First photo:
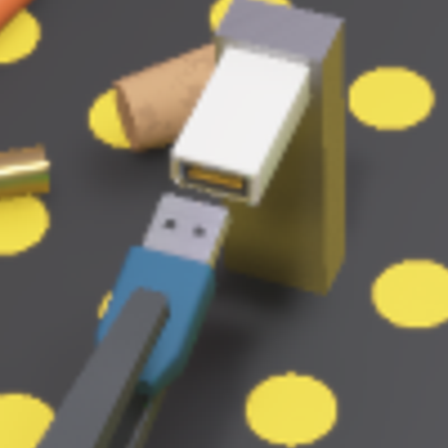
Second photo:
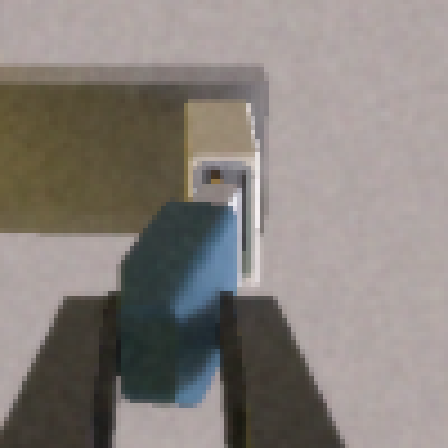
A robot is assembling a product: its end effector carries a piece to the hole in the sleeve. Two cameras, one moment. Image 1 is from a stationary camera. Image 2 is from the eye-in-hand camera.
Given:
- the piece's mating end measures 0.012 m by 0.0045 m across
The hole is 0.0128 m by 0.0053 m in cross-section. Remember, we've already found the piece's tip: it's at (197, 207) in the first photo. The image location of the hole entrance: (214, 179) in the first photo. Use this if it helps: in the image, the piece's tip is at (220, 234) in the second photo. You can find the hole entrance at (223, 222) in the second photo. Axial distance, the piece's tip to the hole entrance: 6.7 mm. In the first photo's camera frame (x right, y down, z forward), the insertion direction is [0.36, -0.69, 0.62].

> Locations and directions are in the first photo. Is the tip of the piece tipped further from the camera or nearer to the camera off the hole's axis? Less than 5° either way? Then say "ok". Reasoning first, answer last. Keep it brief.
If it were straight, the piece would be seen about 52° from end-on
It's seen about 63° from end-on
Its rear end leans 63 - 52 = 11° further from the camera, so its tip points nearer to the camera
Answer: Nearer
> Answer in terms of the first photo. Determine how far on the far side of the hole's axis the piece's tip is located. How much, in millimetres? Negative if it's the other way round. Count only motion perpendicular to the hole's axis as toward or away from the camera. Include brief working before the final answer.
The first photo: tip at (197, 207), hole at (214, 179)
The second photo: tip at (220, 234), hole at (223, 222)
Let g be the gap along the axis, d the offset away from the first photo's camera, and s the offset to the right in the first photo
s ≈ -0.4 mm
In the first photo it looks 5.6 mm out along the axis: 0.78 g + 0.63 d = 5.6
In the second photo it looks -0.4 mm across the axis (right is positive): -0.9 d - 0.44 s = -0.4
Solving: g = 6.7 mm, d = 0.6 mm
Answer: 0.6
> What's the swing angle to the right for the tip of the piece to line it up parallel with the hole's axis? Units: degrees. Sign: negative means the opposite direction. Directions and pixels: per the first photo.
5
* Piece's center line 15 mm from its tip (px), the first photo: (168, 279)
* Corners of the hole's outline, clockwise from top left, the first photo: (179, 160), (247, 177), (248, 198), (180, 180)
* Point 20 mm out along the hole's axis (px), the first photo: (172, 260)
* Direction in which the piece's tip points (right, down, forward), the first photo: [0.33, -0.82, 0.46]
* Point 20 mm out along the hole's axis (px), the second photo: (228, 279)
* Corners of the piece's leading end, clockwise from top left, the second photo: (201, 181), (241, 184), (239, 286), (200, 283)
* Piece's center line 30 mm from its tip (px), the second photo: (162, 331)
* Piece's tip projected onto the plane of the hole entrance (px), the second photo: (218, 217)
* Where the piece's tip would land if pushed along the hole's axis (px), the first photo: (210, 180)
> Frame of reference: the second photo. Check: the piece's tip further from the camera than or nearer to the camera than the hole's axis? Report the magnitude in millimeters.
Nearer, 0.7 mm
